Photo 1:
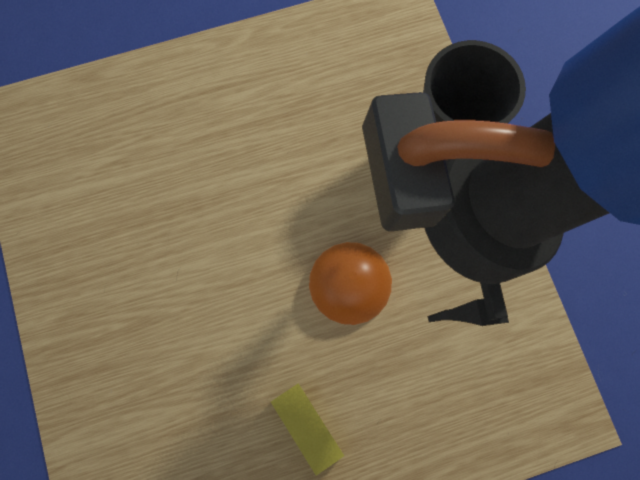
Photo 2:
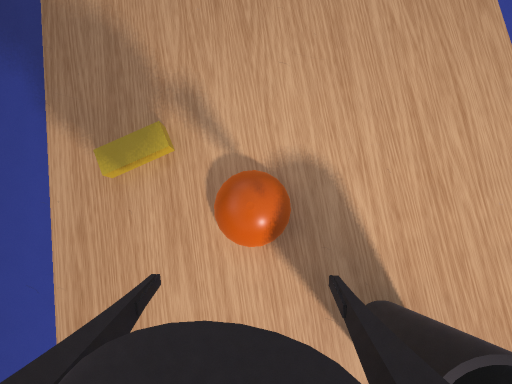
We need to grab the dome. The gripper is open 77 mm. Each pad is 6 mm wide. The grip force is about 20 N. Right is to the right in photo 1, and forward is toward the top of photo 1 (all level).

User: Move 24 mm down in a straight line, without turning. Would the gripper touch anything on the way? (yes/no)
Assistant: no
